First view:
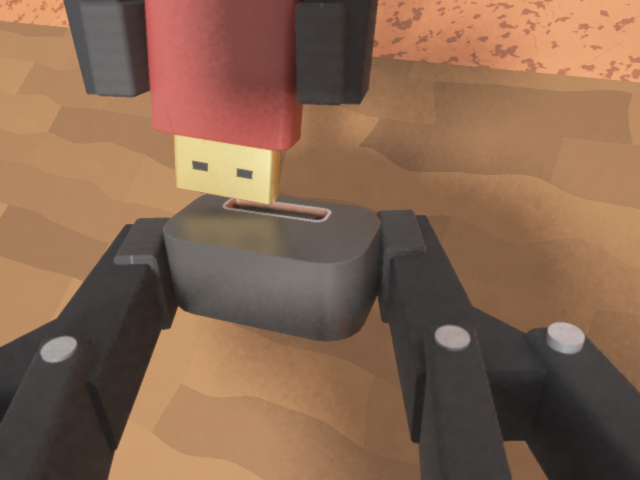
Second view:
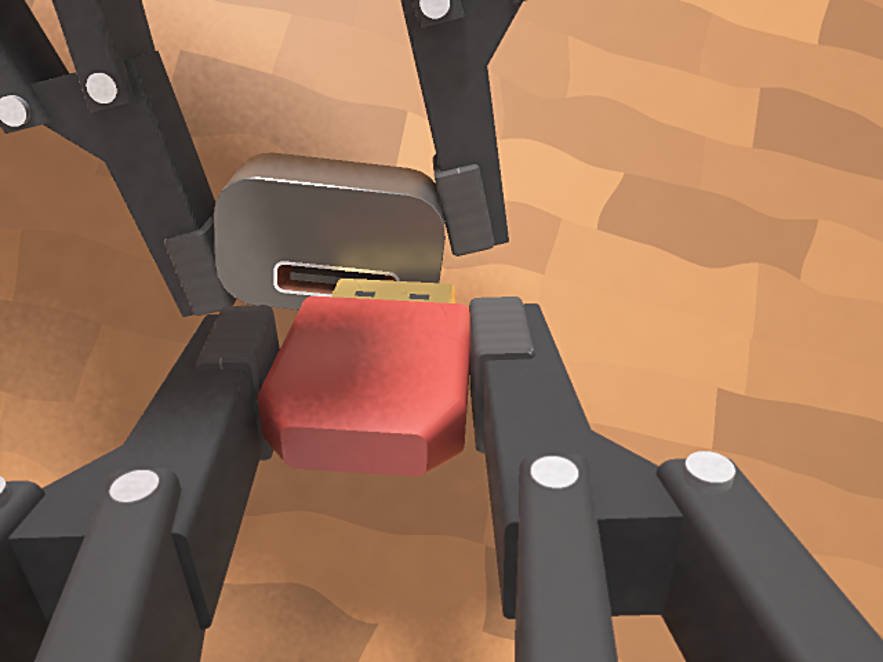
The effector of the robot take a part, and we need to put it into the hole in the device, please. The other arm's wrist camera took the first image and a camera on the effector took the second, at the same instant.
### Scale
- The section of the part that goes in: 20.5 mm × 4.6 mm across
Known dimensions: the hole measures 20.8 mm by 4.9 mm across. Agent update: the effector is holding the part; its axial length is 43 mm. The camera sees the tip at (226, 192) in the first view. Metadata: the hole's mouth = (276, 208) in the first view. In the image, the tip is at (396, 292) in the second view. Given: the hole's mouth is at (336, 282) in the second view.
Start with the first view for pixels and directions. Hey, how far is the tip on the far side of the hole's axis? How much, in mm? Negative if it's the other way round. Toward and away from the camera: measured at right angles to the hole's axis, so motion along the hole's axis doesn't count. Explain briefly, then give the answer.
The first view: tip at (226, 192), hole at (276, 208)
The second view: tip at (396, 292), hole at (336, 282)
Let g be the gap along the axis, d the offset away from the first view's camera, and s the offset to the right in the first view
s ≈ -9.4 mm
In the first view it looks 3.7 mm out along the axis: 0.91 g + 0.42 d + 0.02 s = 3.7
In the second view it looks 10.3 mm across the axis (right is positive): 0.6 d - 0.8 s = 10.3
Solving: g = 2.1 mm, d = 4.6 mm
So: 4.6
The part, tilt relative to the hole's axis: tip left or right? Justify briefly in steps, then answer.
Tip at (226, 192)
30 mm back along its center line: (227, 31)
If it were straight, that would be at (208, 31)
The difference has a component of 18.7 px right
At about 5.86 px/mm, that's 18.7 / 5.86 = 3.2 mm
Its back end leans asin(3.2 / 30) = 6° that way, so its tip points left
So: Left
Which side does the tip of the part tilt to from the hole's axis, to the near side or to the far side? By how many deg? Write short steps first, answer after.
If it were straight, the part would be seen about 67° from end-on
It's seen about 67° from end-on
Its back end leans 67 - 67 = 0°
So: 0°
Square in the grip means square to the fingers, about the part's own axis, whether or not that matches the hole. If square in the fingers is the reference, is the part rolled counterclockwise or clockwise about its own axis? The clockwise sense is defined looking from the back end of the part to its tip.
Clockwise
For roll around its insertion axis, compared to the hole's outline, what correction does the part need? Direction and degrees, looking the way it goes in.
Clockwise 6°
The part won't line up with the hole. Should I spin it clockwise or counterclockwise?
Spin it 6° clockwise.
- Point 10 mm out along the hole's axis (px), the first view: (273, 160)
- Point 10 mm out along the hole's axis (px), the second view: (330, 307)
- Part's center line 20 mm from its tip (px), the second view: (380, 353)
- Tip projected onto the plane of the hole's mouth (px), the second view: (396, 287)
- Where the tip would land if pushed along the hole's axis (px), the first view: (227, 202)
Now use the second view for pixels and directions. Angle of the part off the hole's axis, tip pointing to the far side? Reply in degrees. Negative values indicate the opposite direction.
-3
